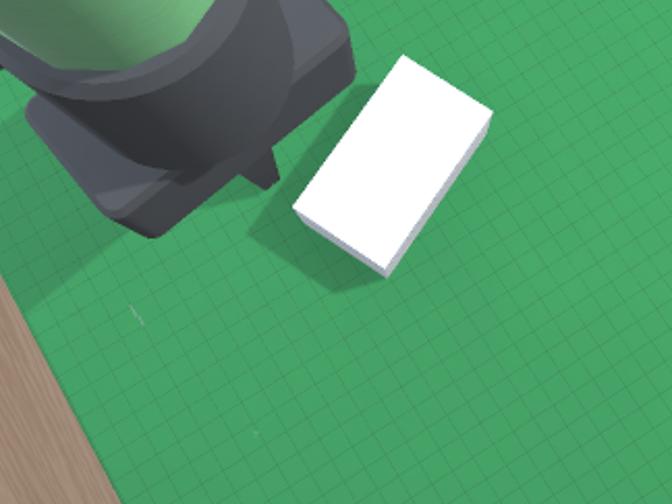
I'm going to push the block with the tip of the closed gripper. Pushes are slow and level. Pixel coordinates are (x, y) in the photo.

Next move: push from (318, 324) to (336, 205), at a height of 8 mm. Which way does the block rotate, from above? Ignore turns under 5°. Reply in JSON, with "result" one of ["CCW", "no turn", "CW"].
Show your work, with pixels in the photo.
In the photo, it goes mostly up.
The center of mass is at (394, 168). Projected to the push's height, it's at (395, 173).
The push's line passes left of the center of mass.
Pushing up, left of the center of mass, turns it clockwise.
Answer: {"result": "CW"}
